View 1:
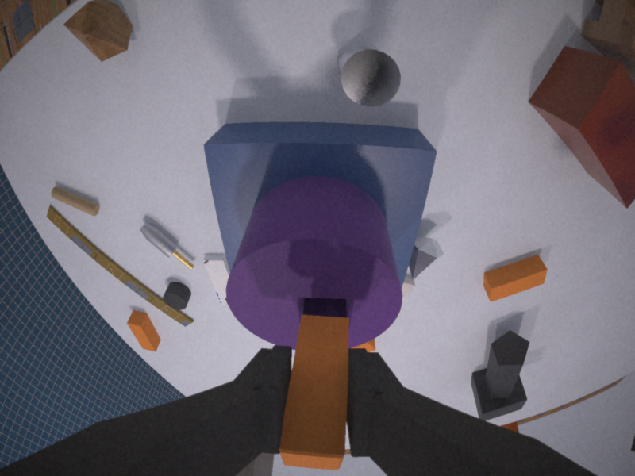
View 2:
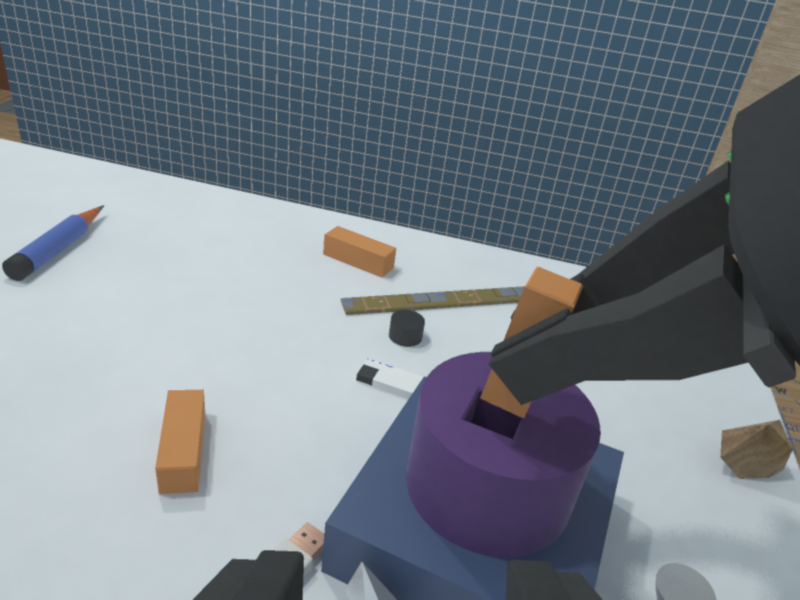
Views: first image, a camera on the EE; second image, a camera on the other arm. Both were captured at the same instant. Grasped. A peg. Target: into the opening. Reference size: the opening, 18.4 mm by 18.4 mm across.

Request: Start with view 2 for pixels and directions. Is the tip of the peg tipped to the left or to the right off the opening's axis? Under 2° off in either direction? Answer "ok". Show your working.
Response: Tip at x=507, y=396
30 mm back along its center line: x=535, y=330
If it were straight, that would be at x=526, y=329
The difference has a component of 9.6 px to the right
At about 3.1 px/mm, that's 9.6 / 3.1 = 3.1 mm
Its back end leans asin(3.1 / 30) = 6° that way, so its tip points to the left
=> Left
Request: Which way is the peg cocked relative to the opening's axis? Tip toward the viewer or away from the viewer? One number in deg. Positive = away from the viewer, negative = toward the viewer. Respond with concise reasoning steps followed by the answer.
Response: Tip at x=507, y=396
30 mm back along its center line: x=535, y=330
If it were straight, that would be at x=526, y=329
The difference has a component of 2.0 px away from the viewer
At about 1.69 px/mm, that's 2.0 / 1.69 = 1.2 mm
Its back end leans asin(1.2 / 30) = 2° that way, so its tip points toward the viewer
=> -2
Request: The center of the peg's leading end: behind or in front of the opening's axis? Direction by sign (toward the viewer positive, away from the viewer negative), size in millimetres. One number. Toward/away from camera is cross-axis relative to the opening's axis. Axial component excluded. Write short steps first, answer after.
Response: View 2: tip at x=507, y=396, opening at x=495, y=412
View 1: tip at x=324, y=329, opening at x=325, y=315
Let g be the gap along the axis, d the offset away from view 2's camera, and s the offset to the right in view 2
s ≈ 2.5 mm
In view 2 it looks 6.3 mm out along the axis: 0.75 g + 0.66 d = 6.3
In view 1 it looks -0.1 mm across the axis (right is positive): -1.0 d - 0.1 s = -0.1
Solving: g = 8.5 mm, d = -0.2 mm
=> +0.2
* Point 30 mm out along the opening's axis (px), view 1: x=323, y=387
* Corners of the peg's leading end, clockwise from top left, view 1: x=304, y=314, x=346, y=317, x=343, y=343, x=304, y=340
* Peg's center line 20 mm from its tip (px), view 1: x=320, y=377
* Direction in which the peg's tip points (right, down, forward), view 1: [0.09, -0.54, 0.84]
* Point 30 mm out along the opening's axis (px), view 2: x=513, y=347
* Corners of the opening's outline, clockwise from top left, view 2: x=479, y=388, x=526, y=406, x=513, y=437, x=463, y=418
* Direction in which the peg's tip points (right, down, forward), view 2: [-0.22, 0.81, 0.54]
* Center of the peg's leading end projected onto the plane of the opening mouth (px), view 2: x=502, y=414
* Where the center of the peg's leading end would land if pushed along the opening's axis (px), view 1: x=325, y=311
